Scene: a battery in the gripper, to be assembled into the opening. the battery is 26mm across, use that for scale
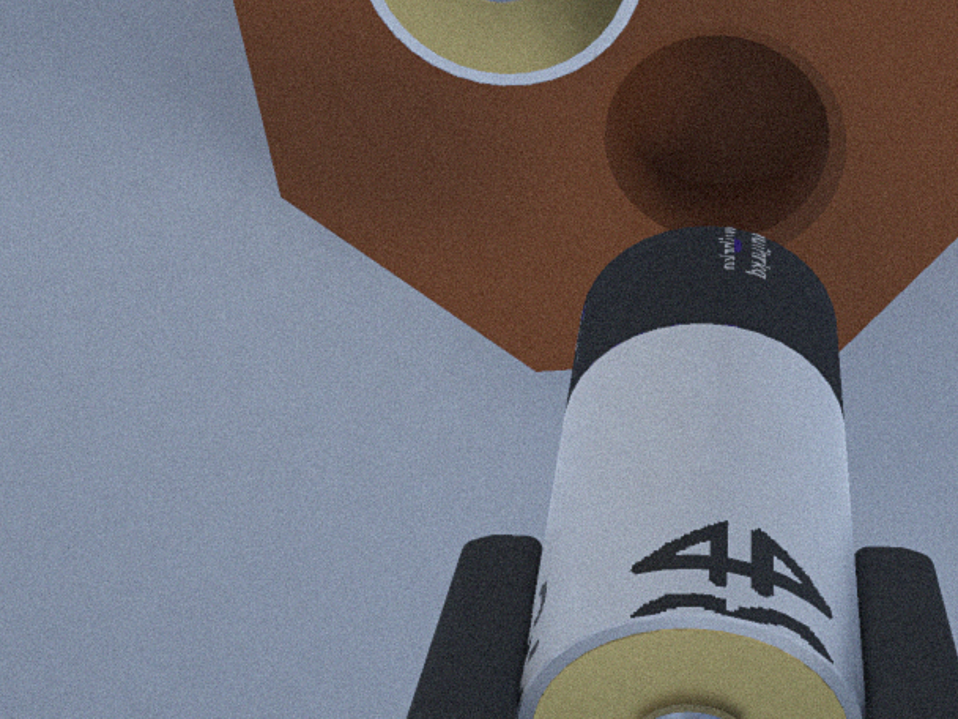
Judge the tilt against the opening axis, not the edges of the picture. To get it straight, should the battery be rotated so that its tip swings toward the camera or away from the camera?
Away from the camera
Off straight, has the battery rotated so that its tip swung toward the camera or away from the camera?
Toward the camera
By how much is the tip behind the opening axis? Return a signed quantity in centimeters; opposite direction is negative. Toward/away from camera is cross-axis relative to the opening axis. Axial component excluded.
0.66
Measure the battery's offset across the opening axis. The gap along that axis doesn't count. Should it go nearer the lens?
Yes
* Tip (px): (708, 331)
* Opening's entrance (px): (716, 147)
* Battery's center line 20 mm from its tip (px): (702, 465)
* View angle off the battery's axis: 36.9 deg
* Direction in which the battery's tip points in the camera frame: [0.03, -0.50, 0.86]
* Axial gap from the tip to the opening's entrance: 2.97 cm
